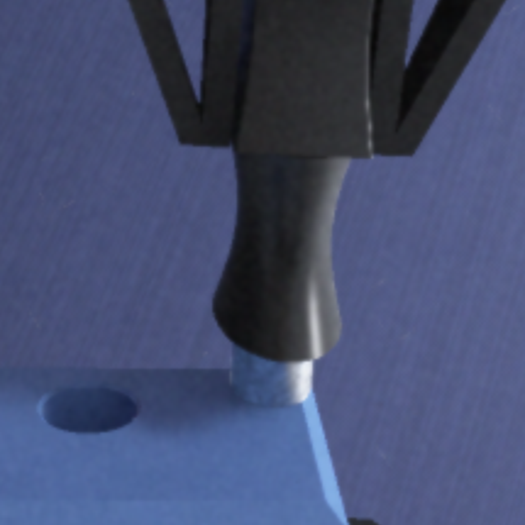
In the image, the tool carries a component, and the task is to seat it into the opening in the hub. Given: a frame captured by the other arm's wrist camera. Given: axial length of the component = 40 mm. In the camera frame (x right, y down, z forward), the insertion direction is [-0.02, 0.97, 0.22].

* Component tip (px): [269, 387]
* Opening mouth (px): [89, 406]
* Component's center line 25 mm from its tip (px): [295, 76]
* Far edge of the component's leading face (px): [267, 368]
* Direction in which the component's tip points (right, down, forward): [-0.06, 0.97, 0.22]
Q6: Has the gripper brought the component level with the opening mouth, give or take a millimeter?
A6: Yes
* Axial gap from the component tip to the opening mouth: 0.4 mm
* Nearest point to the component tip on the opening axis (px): [89, 401]
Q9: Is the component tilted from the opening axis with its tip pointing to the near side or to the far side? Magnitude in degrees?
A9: 0°
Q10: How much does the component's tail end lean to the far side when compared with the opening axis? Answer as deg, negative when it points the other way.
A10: 0
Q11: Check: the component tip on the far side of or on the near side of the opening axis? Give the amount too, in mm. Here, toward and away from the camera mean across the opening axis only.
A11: Far side, 2.9 mm
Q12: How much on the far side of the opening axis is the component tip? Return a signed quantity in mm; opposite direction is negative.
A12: +2.9
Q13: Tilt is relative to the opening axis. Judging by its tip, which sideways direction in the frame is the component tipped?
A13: Left
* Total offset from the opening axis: 14.0 mm
